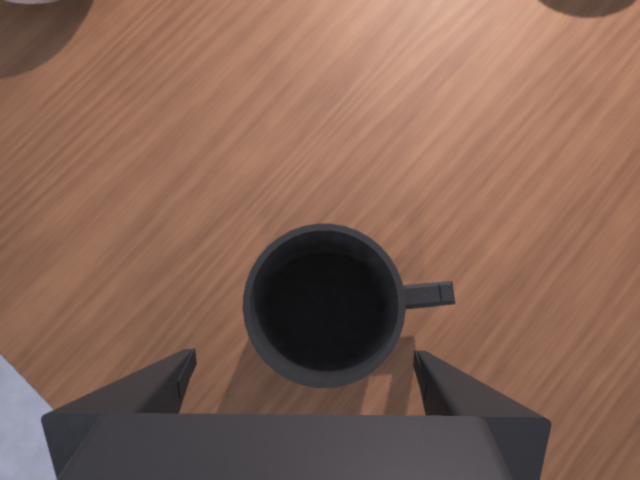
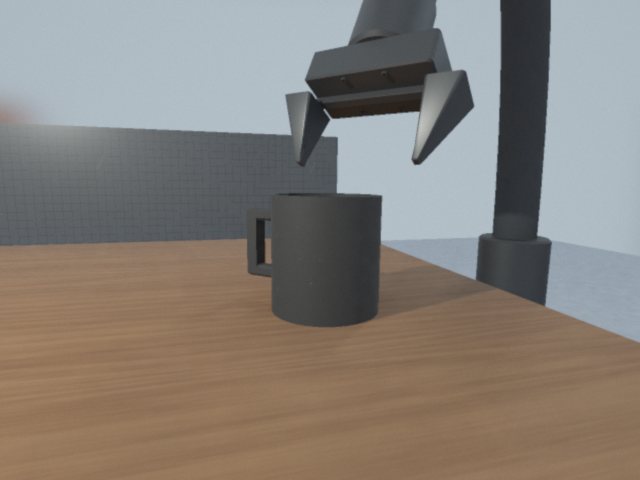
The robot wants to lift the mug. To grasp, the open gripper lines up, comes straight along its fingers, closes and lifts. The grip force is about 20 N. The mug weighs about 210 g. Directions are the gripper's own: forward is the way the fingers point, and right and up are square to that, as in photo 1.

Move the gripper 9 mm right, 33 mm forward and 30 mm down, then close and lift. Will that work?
No.

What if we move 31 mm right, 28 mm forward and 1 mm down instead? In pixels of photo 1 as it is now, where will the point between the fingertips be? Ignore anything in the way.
(370, 325)

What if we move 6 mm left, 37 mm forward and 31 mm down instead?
(298, 366)
